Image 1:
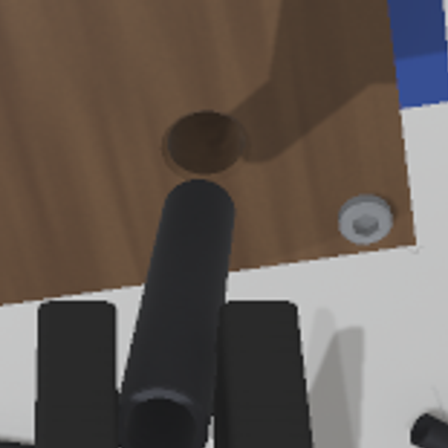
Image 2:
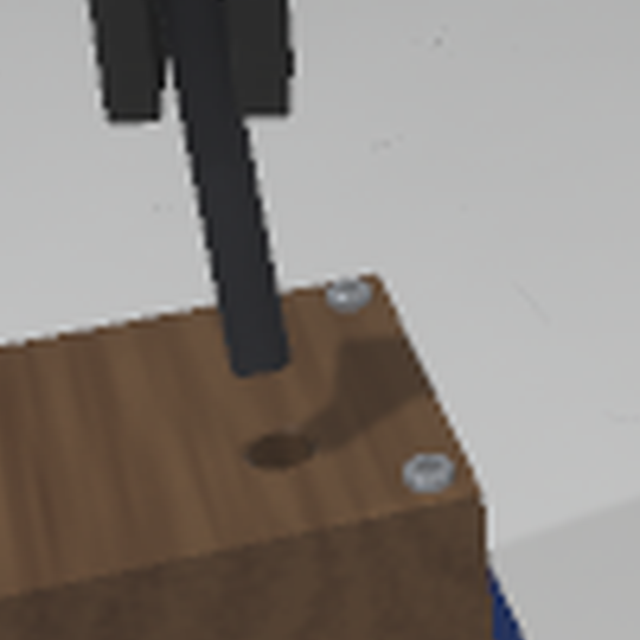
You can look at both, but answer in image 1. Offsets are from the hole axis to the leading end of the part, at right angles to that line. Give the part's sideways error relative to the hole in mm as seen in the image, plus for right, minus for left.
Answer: -0.9 mm

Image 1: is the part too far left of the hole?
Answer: yes

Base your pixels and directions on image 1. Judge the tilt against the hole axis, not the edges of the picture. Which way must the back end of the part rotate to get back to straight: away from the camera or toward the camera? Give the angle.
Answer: Away from the camera, 17°

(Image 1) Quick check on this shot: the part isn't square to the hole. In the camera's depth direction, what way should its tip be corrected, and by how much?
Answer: Toward the camera, 17°

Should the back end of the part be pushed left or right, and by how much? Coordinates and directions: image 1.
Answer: Right, 4°
